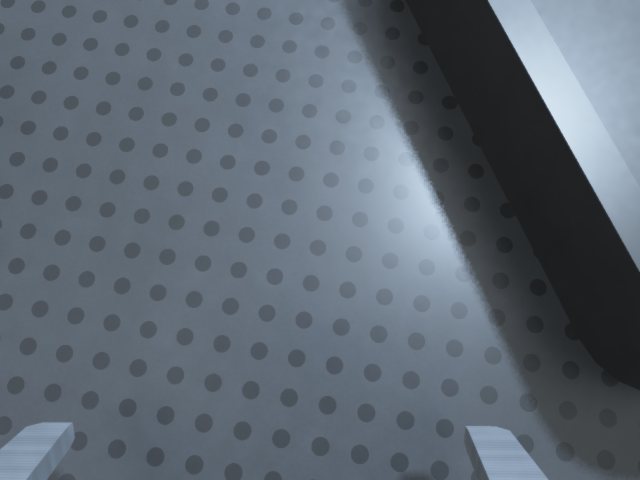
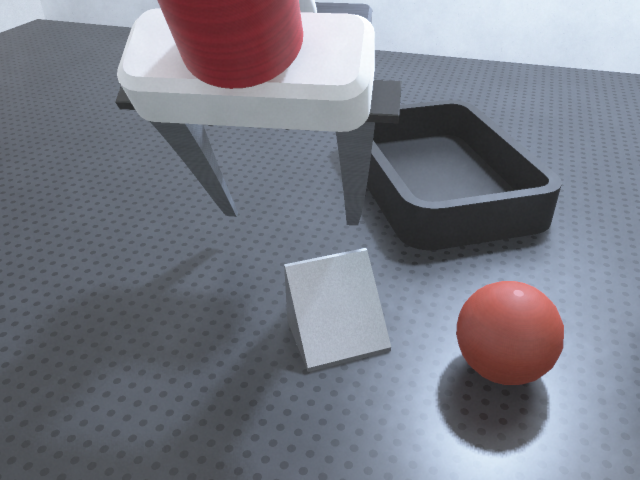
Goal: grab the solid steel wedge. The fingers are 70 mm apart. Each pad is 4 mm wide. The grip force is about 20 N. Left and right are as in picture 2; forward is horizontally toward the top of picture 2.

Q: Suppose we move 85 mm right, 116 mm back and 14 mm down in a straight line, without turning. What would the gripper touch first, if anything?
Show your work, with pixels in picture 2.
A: Path of the gripper's tip: [291, 218] to [461, 374]
Height above the table: 21 mm to 6 mm
After 71 mm, a finger hits the solid steel wedge at [294, 262].
Answer: The solid steel wedge
